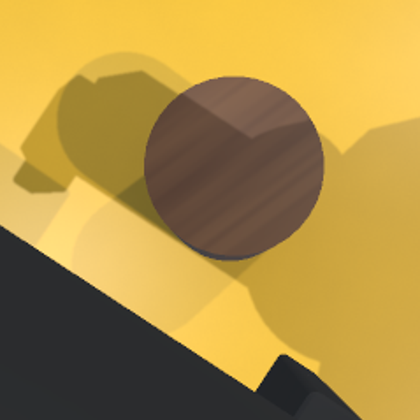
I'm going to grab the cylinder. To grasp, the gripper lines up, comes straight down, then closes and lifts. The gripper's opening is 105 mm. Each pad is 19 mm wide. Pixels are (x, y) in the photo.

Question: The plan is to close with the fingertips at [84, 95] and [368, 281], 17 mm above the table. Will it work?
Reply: Yes
